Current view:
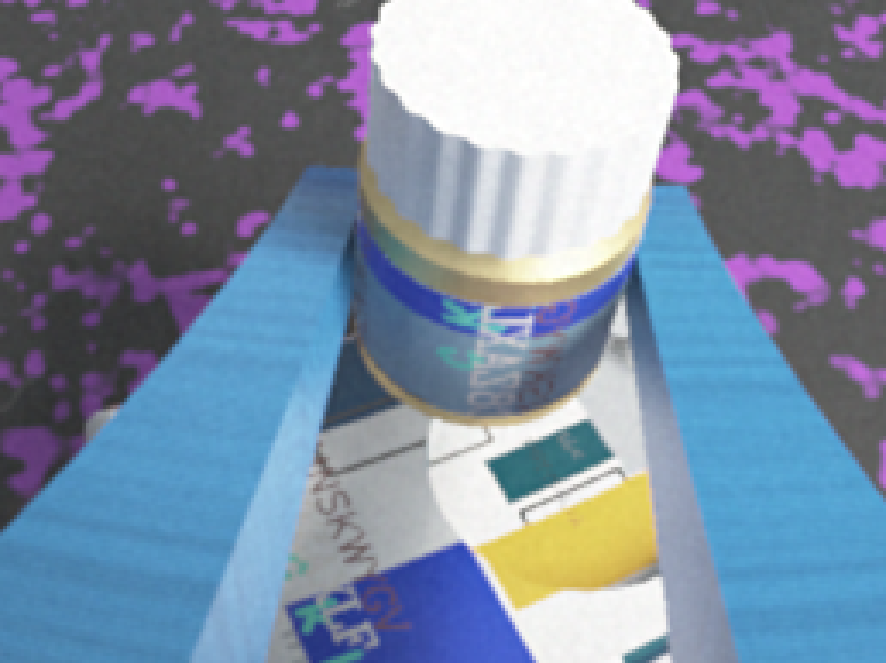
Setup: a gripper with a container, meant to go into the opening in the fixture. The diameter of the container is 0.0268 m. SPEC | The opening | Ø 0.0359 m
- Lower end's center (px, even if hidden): [479, 333]
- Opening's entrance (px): [584, 452]
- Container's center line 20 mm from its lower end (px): [499, 209]
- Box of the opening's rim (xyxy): [427, 330, 738, 591]
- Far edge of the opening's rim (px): [594, 331]
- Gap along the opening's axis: 14.4 mm
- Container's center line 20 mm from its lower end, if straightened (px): [484, 209]
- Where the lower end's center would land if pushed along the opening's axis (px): [476, 402]

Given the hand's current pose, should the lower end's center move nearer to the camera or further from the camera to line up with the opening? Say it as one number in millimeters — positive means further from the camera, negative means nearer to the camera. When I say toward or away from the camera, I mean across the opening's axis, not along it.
-5.2

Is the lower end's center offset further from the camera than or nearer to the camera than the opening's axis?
Further

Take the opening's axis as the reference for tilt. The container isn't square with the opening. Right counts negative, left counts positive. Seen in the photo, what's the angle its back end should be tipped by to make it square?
4°

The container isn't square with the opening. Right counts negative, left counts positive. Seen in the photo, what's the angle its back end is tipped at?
-4°

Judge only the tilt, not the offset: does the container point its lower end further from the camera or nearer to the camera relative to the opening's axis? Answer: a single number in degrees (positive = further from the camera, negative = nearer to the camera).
-1
